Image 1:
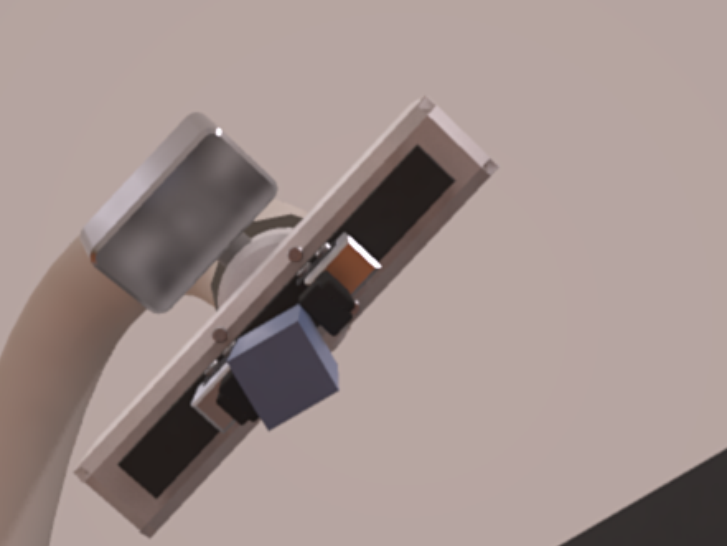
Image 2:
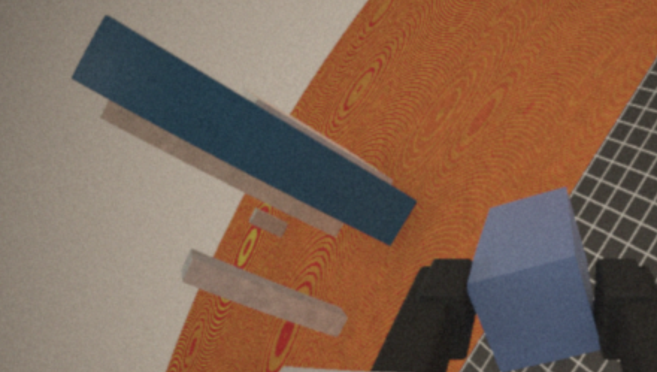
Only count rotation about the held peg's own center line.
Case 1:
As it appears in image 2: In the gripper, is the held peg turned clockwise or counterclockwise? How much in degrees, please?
counterclockwise, 17 deg
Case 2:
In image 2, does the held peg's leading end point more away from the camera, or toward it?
away
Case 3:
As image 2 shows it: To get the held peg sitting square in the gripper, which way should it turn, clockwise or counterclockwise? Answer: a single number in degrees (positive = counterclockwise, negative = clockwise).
-17
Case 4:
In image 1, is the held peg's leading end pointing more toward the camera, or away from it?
toward
